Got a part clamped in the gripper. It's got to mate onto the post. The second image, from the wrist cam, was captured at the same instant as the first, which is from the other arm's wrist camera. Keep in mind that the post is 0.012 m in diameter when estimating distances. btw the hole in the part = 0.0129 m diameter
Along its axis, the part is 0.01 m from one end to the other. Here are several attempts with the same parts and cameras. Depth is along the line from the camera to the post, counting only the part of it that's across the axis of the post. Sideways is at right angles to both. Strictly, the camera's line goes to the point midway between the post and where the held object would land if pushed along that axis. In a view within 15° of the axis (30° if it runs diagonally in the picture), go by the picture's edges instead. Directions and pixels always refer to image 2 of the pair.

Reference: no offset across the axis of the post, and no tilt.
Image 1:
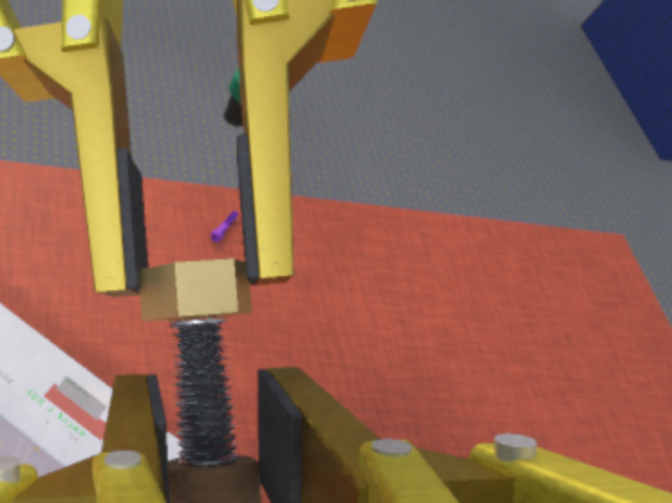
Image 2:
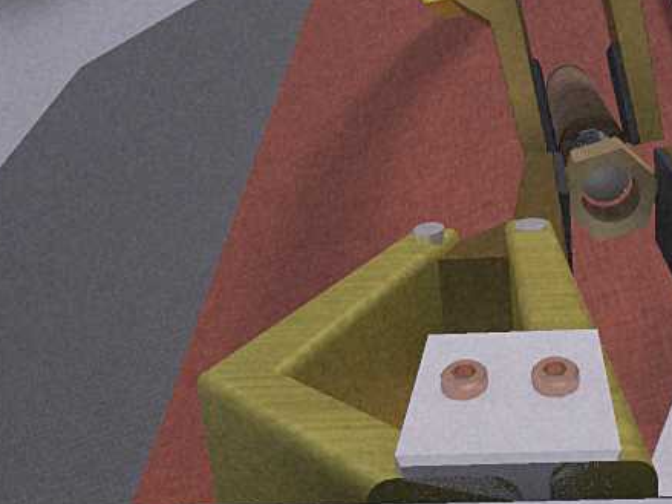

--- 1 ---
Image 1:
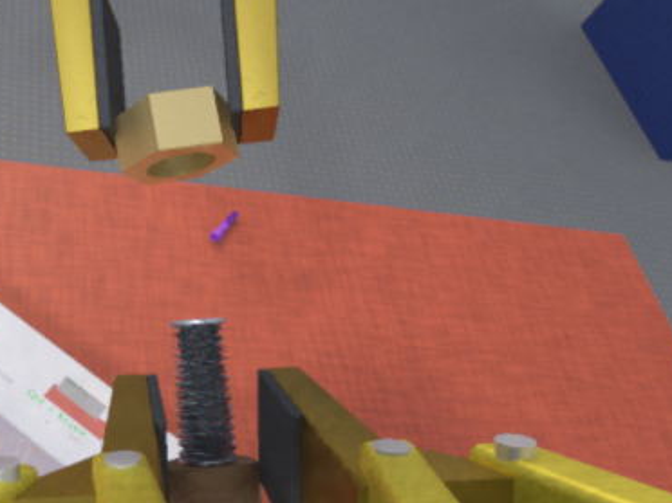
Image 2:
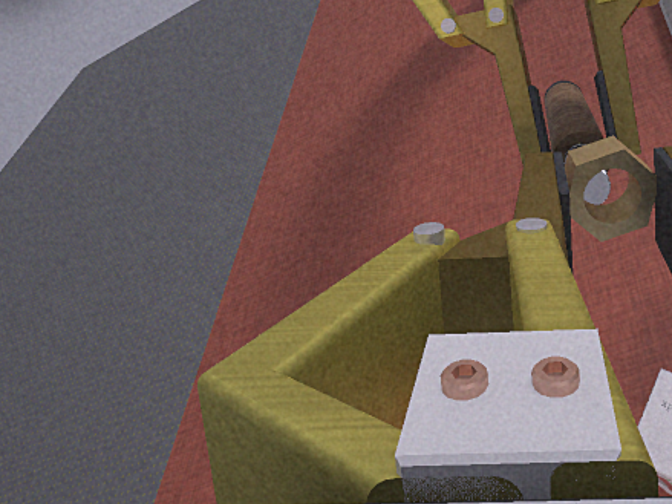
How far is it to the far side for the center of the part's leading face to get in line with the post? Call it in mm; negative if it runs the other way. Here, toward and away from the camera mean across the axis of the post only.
11.4

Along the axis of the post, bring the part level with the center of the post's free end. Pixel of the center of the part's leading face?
(590, 147)
